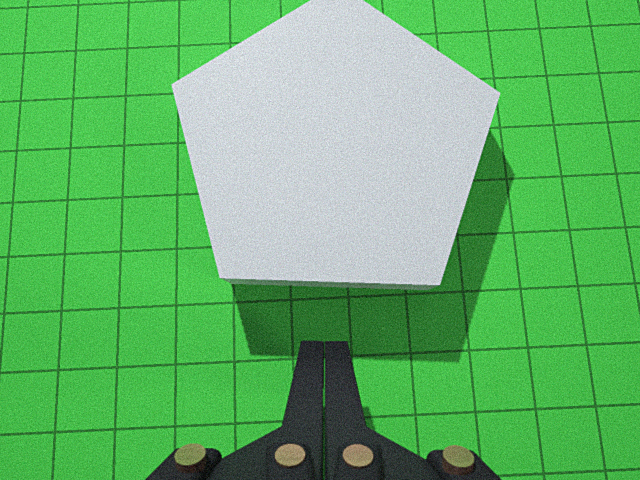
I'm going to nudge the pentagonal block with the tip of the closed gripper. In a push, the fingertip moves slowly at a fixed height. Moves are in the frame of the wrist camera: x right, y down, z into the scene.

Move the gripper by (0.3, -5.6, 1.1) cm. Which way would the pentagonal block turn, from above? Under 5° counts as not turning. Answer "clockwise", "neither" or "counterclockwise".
neither

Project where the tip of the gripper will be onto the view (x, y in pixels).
(335, 147)

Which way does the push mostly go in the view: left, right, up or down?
up

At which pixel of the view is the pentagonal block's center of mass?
(333, 149)

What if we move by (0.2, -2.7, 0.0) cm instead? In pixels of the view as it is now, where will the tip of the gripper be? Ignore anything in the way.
(331, 261)

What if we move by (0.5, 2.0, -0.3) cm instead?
(347, 464)

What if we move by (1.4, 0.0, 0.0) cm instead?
(383, 373)
